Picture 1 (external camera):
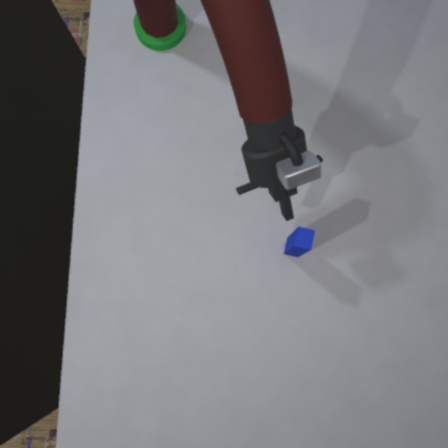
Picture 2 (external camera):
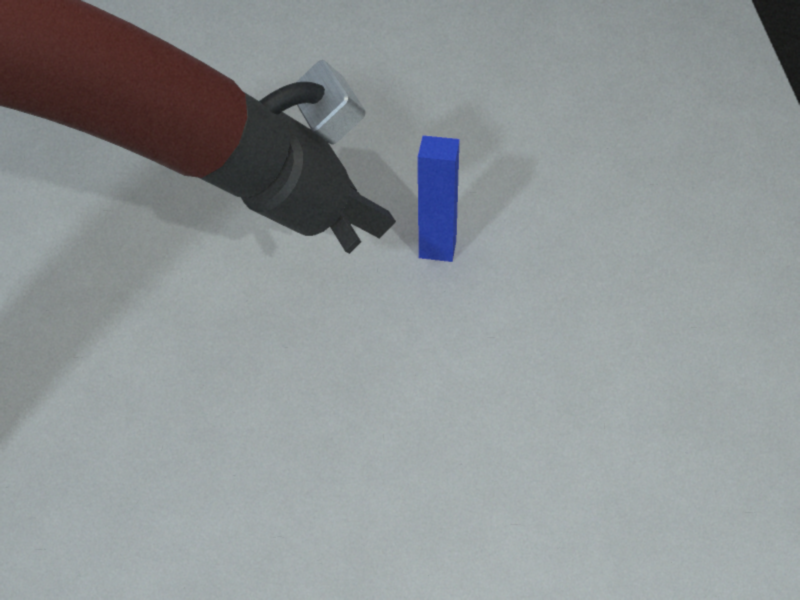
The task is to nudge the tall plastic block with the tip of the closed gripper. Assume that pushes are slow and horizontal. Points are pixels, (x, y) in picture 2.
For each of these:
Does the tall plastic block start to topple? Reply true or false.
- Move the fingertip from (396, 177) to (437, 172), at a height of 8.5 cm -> true
